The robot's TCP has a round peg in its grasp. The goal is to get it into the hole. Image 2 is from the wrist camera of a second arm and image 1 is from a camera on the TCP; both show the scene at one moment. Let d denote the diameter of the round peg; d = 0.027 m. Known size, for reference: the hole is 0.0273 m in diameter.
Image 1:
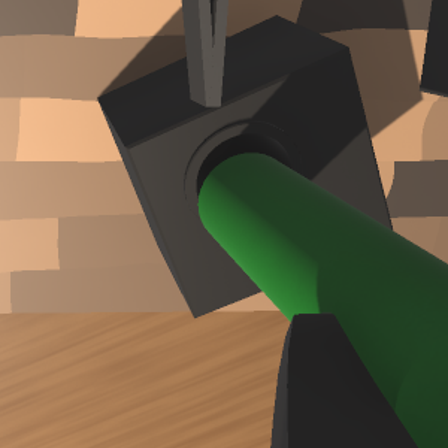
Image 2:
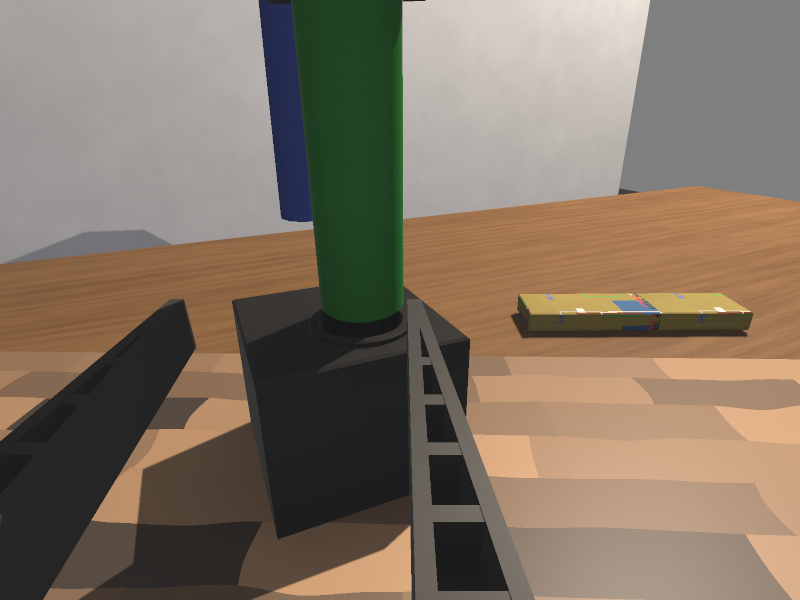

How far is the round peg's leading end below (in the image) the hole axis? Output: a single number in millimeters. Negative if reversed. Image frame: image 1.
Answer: 4

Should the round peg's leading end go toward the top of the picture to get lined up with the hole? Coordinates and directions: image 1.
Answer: Yes

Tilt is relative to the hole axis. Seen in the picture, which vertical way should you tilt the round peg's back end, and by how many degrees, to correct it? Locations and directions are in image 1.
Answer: Down, 6°

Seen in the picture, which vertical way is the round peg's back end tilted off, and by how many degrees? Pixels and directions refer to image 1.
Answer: Up, 6°
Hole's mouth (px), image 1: [244, 179]
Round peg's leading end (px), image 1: [245, 199]
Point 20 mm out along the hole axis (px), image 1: [268, 206]
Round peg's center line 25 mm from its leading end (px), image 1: [278, 227]
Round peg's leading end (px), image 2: [362, 301]
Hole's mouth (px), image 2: [360, 318]
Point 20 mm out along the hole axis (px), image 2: [358, 259]
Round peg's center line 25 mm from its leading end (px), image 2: [358, 229]
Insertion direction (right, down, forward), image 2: [0.01, 0.92, 0.38]
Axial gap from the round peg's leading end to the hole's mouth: 4 mm
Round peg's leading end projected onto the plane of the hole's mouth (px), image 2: [363, 313]
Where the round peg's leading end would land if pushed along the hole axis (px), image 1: [240, 194]
